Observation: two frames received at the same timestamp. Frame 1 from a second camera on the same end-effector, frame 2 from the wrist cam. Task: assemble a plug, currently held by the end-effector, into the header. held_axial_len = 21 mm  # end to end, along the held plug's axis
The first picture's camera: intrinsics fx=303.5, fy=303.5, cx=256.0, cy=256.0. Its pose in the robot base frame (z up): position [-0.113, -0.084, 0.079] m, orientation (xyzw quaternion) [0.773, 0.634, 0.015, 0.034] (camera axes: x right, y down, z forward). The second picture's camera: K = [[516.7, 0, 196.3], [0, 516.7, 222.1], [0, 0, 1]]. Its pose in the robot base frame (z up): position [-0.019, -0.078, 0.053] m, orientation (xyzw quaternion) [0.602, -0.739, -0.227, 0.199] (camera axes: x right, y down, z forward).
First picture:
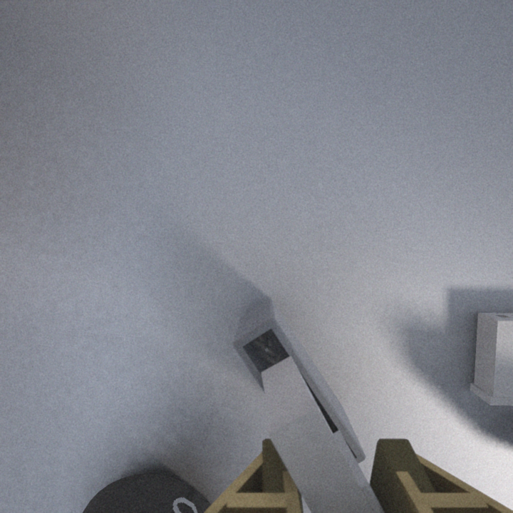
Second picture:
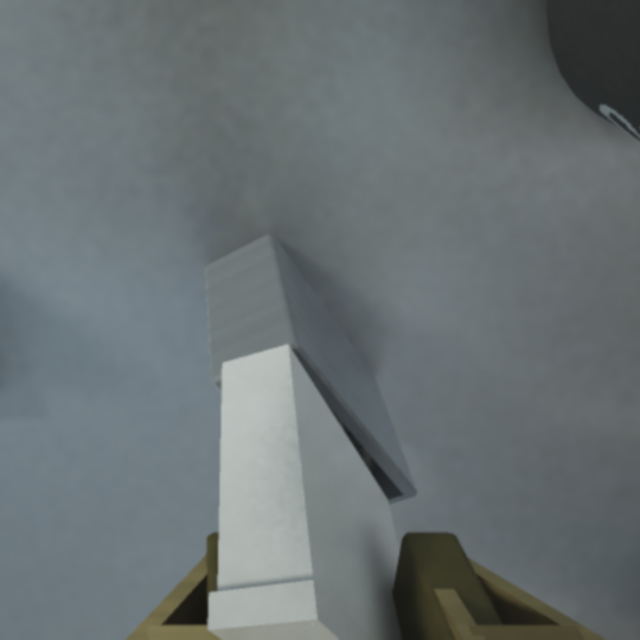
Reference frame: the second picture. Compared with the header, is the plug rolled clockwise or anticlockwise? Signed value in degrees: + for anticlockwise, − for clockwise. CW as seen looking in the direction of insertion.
-5
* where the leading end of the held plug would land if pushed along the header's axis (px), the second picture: [311, 421]
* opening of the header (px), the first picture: [300, 402]
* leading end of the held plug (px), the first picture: [313, 432]
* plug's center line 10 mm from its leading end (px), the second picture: [328, 536]
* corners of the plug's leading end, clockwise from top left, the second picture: [222, 360], [288, 341], [387, 497], [334, 506]

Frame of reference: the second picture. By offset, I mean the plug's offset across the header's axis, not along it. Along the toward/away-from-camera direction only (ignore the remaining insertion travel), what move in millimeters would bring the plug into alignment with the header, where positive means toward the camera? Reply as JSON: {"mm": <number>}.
{"mm": -5.6}

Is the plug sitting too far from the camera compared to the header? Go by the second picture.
No
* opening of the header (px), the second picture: [326, 446]
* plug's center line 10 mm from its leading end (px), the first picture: [328, 469]
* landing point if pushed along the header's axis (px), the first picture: [311, 426]

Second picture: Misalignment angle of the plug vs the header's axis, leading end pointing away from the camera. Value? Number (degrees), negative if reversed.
-1
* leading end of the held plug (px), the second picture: [315, 437]

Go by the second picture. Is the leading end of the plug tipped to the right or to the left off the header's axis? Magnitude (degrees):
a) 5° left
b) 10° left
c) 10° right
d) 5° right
d

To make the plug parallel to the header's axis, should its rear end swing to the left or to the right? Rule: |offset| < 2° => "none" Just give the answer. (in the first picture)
left

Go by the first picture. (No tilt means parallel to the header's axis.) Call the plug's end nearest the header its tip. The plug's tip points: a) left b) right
a
